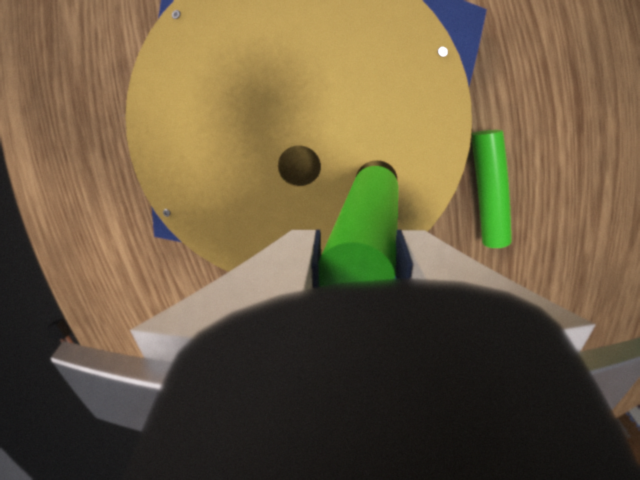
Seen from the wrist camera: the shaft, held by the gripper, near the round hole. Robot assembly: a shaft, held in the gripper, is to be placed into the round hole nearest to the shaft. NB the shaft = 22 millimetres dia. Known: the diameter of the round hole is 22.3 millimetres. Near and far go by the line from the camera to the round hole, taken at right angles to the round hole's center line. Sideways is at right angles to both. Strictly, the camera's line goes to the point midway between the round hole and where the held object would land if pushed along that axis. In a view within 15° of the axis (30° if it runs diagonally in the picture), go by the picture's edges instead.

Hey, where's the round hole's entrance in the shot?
(376, 180)
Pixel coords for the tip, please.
(376, 187)
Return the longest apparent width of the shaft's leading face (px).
45
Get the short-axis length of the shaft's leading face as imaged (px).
42
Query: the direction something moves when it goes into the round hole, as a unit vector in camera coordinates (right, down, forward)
[0.03, -0.49, 0.87]
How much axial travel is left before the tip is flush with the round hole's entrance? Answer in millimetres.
10 mm
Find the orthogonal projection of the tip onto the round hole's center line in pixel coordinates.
(378, 187)
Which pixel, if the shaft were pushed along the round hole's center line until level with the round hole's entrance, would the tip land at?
(373, 180)
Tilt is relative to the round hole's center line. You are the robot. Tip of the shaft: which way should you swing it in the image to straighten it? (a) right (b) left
b
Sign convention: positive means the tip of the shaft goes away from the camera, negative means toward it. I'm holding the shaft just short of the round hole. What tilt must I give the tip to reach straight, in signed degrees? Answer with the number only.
-4
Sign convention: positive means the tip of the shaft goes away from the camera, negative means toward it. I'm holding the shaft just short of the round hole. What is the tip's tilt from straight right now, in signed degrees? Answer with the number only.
4
